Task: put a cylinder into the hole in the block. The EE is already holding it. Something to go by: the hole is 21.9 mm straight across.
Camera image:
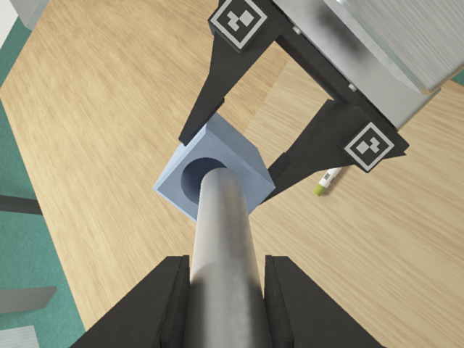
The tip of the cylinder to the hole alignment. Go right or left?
left
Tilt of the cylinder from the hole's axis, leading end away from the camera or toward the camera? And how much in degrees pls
toward, 4 degrees
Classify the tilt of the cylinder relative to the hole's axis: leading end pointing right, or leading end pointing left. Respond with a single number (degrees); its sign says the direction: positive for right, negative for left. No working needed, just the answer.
-1
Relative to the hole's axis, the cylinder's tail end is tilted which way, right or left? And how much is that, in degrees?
right, 1 degree
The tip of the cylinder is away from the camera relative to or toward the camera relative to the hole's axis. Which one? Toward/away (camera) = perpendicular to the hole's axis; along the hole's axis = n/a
away
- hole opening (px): [206, 182]
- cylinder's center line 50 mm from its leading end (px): [224, 258]
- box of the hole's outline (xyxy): [180, 157, 231, 205]
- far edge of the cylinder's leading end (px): [220, 205]
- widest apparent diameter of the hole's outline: 51 px
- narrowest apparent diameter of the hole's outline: 48 px
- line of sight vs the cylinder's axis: 24 degrees
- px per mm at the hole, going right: 2.4
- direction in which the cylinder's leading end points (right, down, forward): [-0.04, -0.36, 0.93]
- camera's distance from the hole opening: 13.9 cm
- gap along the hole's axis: 1 mm
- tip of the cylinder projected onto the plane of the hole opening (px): [221, 186]
